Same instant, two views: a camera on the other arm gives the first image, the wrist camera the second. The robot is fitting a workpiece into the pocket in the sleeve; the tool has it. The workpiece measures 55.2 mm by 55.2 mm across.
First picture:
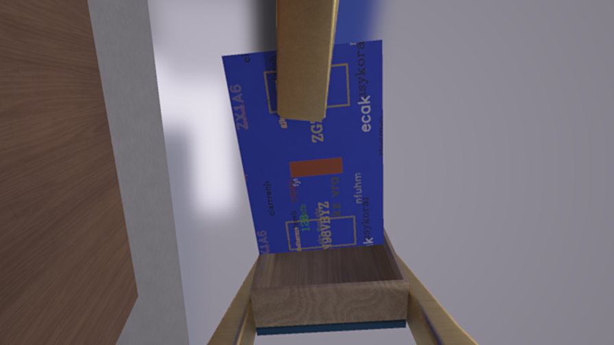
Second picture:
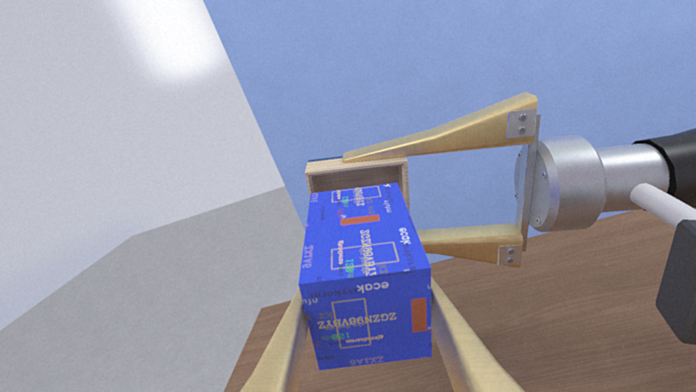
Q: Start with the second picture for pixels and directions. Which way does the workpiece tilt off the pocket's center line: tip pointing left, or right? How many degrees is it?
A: left, 1°

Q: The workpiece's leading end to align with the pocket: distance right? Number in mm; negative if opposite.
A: 2.9

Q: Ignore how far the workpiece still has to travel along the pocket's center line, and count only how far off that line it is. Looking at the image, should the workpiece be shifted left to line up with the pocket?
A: No

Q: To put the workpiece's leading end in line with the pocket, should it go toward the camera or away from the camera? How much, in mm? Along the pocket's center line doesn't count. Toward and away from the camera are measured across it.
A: toward, 2.5 mm

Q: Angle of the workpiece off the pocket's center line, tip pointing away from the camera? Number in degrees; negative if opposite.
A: -2

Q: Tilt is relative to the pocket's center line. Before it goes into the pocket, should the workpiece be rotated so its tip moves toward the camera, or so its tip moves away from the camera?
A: It should be rotated so its tip moves away from the camera.

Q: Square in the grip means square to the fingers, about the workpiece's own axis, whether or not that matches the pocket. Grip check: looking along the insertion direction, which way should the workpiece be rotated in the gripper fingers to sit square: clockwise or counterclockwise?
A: Clockwise
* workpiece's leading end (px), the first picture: [318, 217]
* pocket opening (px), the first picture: [324, 241]
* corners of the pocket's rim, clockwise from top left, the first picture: [274, 216], [370, 210], [397, 276], [259, 284]
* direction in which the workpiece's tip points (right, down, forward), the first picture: [0.09, 0.93, 0.36]
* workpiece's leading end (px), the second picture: [358, 224]
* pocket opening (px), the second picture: [361, 212]
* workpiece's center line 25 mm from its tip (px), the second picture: [361, 247]
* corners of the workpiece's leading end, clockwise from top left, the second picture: [310, 193], [397, 182], [401, 253], [323, 262]
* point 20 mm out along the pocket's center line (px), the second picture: [363, 226]
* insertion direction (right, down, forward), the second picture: [-0.03, -0.42, 0.91]
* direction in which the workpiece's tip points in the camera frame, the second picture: [-0.05, -0.45, 0.89]
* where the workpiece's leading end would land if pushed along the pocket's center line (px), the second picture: [357, 215]
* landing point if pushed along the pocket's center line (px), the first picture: [320, 238]
